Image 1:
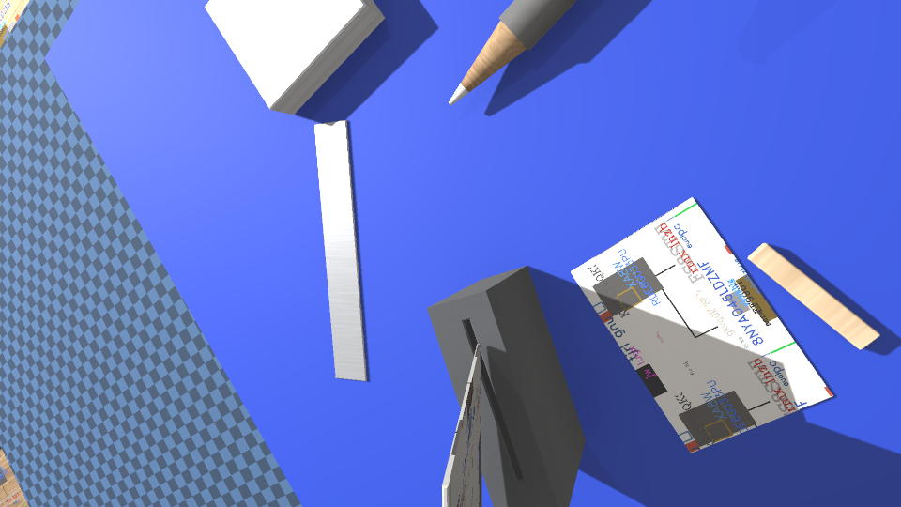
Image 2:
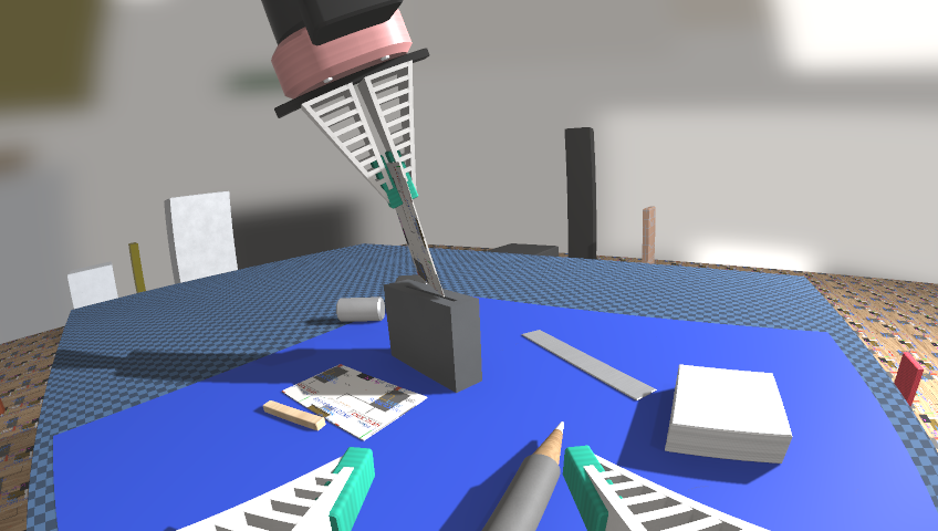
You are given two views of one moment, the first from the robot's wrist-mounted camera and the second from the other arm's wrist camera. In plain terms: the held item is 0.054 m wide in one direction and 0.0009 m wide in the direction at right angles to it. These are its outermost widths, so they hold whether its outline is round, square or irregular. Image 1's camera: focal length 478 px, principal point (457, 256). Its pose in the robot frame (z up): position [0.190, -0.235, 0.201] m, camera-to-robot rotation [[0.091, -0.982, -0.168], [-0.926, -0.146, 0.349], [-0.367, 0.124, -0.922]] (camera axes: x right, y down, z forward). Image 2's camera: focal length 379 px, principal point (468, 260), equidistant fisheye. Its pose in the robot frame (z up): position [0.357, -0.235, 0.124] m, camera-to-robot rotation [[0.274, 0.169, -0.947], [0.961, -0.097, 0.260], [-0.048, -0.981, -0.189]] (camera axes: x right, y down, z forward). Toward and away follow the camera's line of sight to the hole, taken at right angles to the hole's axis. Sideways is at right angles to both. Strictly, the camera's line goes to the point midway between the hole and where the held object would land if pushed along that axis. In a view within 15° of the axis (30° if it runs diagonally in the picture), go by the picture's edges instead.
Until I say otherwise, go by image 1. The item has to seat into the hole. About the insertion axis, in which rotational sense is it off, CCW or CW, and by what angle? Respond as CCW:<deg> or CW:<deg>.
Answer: CW:18.1
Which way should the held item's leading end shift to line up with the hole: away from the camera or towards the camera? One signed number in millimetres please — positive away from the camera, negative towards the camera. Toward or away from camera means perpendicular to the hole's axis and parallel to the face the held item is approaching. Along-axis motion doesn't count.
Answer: -8.4
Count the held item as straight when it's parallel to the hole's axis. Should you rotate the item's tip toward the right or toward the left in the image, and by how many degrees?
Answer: Toward the right, 10.9°
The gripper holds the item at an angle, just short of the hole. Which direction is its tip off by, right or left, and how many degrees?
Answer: Left, 10.9 degrees
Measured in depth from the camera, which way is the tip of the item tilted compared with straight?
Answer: Away from the camera
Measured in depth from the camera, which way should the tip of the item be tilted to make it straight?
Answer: Toward the camera
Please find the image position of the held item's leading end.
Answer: (479, 424)
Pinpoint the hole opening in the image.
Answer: (493, 400)
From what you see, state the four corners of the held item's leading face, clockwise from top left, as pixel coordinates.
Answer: (477, 347), (480, 347), (482, 500), (479, 499)
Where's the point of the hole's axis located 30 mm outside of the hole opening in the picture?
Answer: (460, 444)
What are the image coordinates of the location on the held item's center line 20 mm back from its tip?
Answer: (475, 453)
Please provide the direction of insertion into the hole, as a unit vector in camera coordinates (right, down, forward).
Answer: [0.37, -0.12, 0.92]
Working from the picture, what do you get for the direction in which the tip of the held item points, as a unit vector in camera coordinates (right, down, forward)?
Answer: [0.10, -0.06, 0.99]
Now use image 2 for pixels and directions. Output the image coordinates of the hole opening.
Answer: (428, 292)
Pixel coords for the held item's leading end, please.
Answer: (430, 285)
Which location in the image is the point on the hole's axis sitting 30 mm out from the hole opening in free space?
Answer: (425, 247)
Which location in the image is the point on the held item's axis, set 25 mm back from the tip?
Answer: (418, 251)
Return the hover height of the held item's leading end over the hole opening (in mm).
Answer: 3.0
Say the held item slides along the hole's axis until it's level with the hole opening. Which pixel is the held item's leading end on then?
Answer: (430, 289)
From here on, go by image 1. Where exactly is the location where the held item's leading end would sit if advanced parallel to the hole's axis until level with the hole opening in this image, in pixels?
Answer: (482, 420)
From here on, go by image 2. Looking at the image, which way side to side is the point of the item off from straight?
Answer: Right
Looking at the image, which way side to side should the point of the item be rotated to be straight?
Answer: Left
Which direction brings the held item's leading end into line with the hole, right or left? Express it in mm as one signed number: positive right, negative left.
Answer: -1.5
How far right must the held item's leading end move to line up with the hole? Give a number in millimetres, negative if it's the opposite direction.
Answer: -1.5
